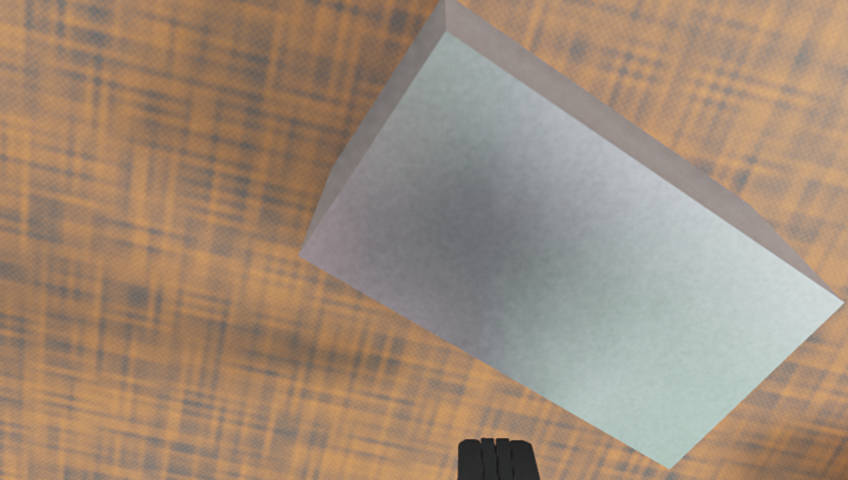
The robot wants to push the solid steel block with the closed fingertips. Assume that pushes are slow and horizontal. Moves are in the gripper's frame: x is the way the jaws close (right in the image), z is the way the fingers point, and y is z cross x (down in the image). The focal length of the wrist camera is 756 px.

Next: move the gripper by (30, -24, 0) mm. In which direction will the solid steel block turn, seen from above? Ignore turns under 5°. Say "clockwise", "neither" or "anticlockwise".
anticlockwise
